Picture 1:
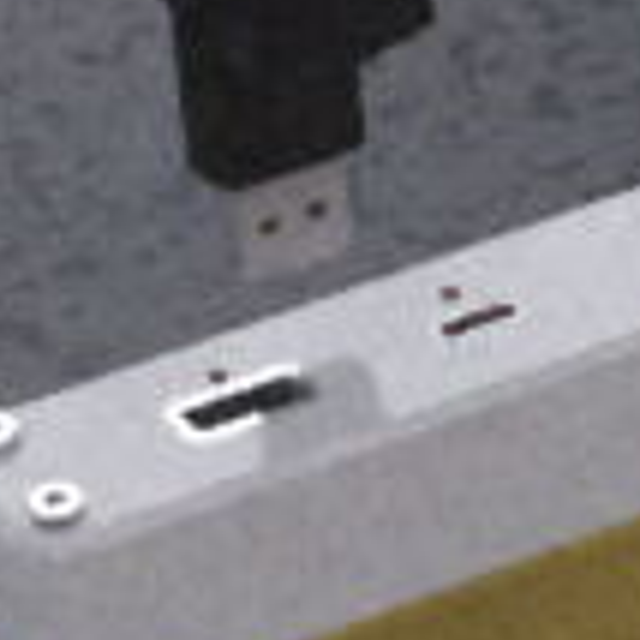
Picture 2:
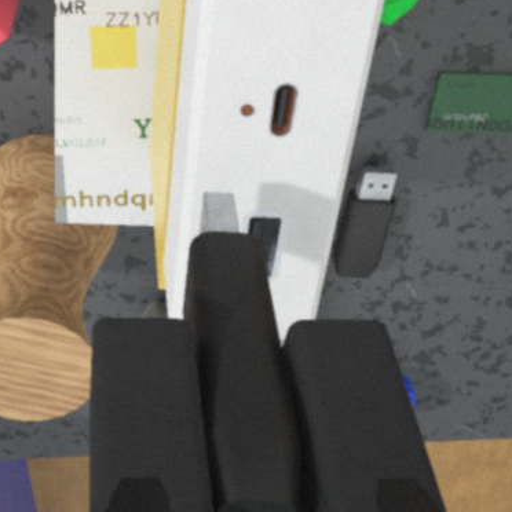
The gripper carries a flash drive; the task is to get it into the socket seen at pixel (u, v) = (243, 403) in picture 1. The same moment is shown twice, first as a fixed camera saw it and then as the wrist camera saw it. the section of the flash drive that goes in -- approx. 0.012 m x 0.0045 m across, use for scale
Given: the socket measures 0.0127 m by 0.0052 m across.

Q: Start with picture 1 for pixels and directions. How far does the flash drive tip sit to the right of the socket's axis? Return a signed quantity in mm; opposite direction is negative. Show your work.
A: Tip at (288, 258), socket at (243, 403)
Gap along the axis ≈ 7.8 mm
Pushed straight in, it lands at (294, 325)
Its miss has a component of 57.8 px to the right
Scale that way ≈ 10.17 px/mm
Offset = 57.8 / 10.17 = 5.7 mm
Answer: 5.7
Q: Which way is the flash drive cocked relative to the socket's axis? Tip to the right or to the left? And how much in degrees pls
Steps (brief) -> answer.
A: Tip at (288, 258)
10 mm back along its center line: (279, 171)
If it were straight, that would be at (280, 172)
The difference has a component of 1.6 px to the left
At about 10.24 px/mm, that's 1.6 / 10.24 = 0.2 mm
Its back end leans asin(0.2 / 10) = 1° that way, so its tip points to the right
Answer: right, 1°
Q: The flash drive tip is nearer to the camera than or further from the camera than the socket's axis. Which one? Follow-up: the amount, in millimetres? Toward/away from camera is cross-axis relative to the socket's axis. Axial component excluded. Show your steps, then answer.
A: Picture 1: tip at (288, 258), socket at (243, 403)
Picture 2: tip at (214, 223), socket at (261, 247)
Let g be the gap along the axis, d the offset away from picture 1's camera, and s the offset to the right in picture 1
s ≈ 5.7 mm
In picture 1 it looks 13.8 mm out along the axis: 0.83 g + 0.56 d = 13.8
In picture 2 it looks -4.8 mm out along the axis: 0.66 g - 0.51 d - 0.55 s = -4.8
Solving: g = 7.7 mm, d = 13.2 mm
Answer: further, 13.2 mm
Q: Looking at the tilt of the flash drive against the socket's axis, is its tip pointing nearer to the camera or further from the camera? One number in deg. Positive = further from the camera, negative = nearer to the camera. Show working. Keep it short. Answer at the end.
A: If it were straight, the flash drive would be seen about 58° from end-on
It's seen about 60° from end-on
Its back end leans 60 - 58 = 2° further from the camera, so its tip points nearer to the camera
Answer: -2
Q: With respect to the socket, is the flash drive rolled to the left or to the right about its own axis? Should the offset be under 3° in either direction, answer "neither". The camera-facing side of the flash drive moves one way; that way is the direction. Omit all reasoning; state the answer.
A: neither
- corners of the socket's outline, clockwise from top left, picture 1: (173, 412), (288, 370), (314, 395), (198, 437)
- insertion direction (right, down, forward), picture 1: [0.11, 0.85, 0.52]
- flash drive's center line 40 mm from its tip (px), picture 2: (242, 458)
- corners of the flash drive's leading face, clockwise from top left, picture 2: (203, 190), (234, 192), (225, 255), (196, 253)
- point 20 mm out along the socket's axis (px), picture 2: (283, 338)
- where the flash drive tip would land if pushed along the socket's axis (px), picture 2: (209, 192)
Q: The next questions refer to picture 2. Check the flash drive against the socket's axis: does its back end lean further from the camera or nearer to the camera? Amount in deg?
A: nearer, 1°
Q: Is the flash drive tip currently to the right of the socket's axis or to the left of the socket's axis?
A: left
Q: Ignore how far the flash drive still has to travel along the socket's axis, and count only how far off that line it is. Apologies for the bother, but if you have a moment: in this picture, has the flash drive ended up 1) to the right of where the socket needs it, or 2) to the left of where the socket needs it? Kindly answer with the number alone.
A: 2
